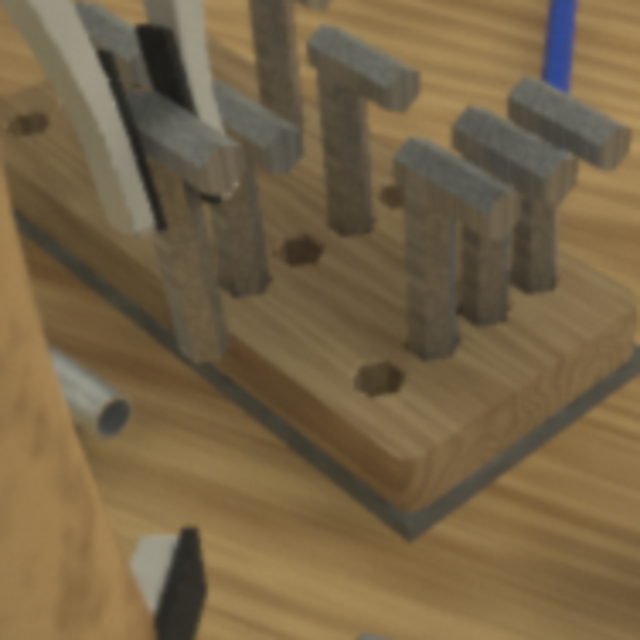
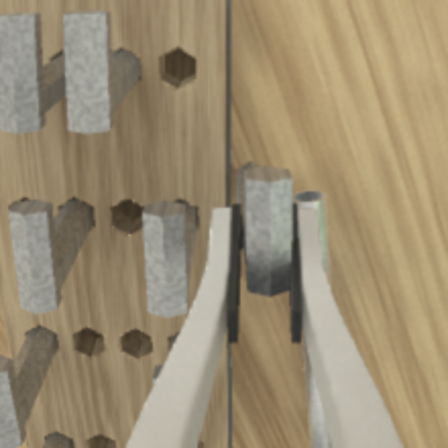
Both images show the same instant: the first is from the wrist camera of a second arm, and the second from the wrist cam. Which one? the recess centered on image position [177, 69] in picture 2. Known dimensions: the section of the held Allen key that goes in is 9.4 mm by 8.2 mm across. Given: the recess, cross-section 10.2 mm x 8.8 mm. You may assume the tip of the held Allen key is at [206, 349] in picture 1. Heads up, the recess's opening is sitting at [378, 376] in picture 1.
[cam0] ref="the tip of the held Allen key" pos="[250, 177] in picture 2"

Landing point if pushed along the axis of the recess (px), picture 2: [250, 177]
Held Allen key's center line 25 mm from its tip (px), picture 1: [182, 246]
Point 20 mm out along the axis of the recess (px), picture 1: [373, 293]
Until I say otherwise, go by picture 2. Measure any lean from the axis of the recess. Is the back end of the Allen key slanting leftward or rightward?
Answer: It slants rightward.
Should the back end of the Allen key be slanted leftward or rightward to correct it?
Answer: It should be slanted leftward.
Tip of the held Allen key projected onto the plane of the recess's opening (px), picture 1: [206, 350]
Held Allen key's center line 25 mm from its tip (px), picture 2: [258, 213]
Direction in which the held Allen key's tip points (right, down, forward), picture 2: [-0.08, -0.27, 0.96]
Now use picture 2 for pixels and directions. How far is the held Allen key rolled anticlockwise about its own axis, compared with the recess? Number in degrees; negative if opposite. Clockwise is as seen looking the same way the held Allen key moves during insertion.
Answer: 1
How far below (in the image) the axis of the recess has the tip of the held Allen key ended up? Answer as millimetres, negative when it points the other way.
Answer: 28.0
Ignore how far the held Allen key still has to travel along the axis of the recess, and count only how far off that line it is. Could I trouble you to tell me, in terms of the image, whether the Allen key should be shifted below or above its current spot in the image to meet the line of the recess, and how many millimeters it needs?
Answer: Above, 28.0 mm
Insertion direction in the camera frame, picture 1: [-0.02, 0.71, 0.70]
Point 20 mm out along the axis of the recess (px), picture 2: [170, 84]
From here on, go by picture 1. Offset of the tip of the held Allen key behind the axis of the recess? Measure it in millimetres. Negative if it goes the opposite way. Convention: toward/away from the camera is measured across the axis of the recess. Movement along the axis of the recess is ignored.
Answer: 12.3
